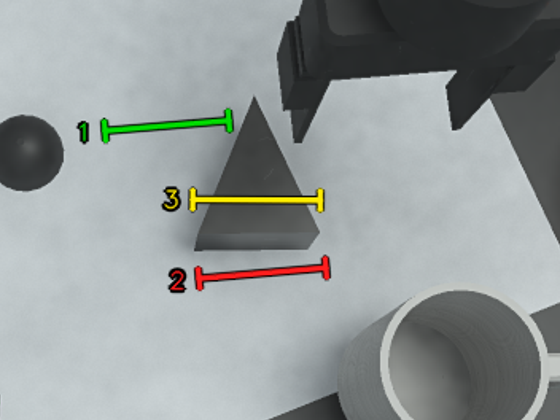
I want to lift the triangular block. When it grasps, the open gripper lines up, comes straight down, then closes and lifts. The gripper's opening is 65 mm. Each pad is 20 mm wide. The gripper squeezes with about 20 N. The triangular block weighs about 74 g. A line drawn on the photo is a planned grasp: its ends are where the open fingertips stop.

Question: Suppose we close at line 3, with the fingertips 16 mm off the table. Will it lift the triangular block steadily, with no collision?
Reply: Yes.
